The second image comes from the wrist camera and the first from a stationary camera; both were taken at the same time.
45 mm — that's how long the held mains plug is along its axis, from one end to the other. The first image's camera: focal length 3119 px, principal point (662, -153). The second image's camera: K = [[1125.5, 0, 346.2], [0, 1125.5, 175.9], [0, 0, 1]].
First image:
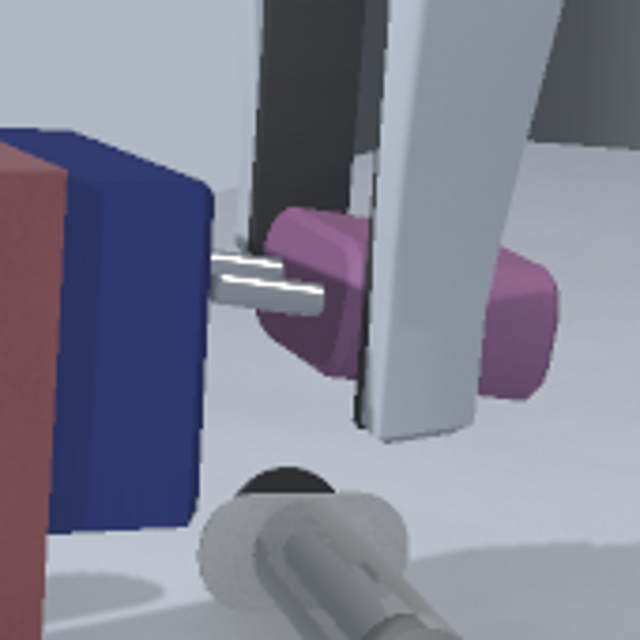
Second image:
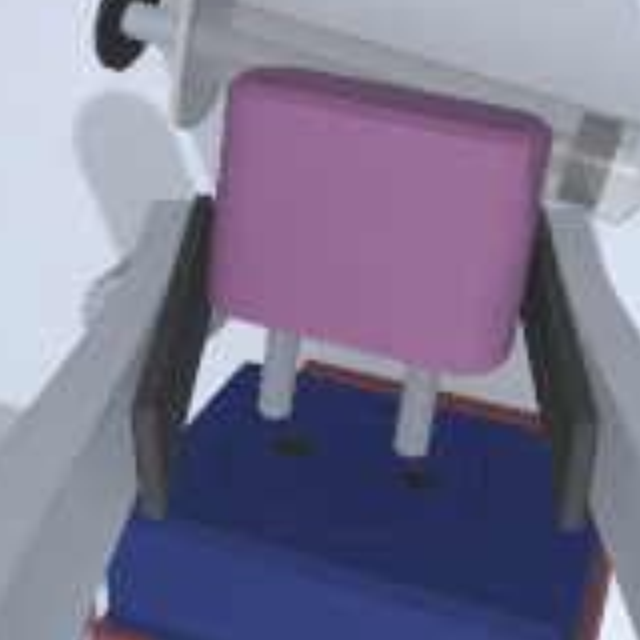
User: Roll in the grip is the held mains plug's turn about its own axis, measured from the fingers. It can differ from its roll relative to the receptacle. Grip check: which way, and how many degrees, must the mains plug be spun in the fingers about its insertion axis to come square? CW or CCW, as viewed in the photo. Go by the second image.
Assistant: CCW 16.3°
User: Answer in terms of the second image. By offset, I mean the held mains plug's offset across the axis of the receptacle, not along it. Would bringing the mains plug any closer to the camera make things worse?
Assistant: Yes
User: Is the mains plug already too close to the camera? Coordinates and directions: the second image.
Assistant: Yes
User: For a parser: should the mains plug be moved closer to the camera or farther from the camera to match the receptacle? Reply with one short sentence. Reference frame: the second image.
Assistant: It should be moved farther from the camera.
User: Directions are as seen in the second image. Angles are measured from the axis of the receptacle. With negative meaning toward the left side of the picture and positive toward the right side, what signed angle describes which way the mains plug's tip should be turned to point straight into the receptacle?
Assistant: +5.0°
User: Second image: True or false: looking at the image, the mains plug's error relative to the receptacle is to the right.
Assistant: False
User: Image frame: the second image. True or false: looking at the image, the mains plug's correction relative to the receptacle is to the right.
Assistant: True
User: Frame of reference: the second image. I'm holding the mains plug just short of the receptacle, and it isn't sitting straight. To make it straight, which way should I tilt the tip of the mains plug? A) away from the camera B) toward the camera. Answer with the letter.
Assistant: A
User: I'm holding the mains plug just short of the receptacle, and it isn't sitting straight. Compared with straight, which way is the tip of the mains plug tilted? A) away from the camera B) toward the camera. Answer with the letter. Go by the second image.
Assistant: B
